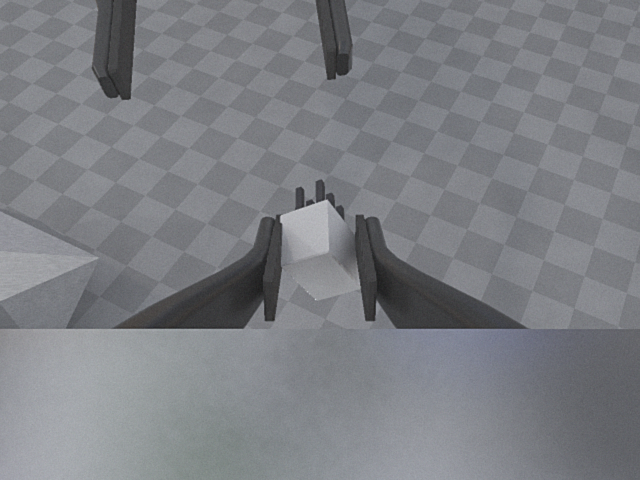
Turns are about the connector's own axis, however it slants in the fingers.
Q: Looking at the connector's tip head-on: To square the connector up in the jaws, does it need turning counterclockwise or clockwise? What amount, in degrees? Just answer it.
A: Counterclockwise, 27 degrees
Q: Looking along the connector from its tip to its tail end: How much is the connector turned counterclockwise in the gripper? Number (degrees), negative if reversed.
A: -27
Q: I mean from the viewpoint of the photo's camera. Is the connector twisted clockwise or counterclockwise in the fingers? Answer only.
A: Counterclockwise
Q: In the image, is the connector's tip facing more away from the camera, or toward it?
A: Away
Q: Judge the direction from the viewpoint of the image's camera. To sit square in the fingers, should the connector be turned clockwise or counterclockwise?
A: Clockwise
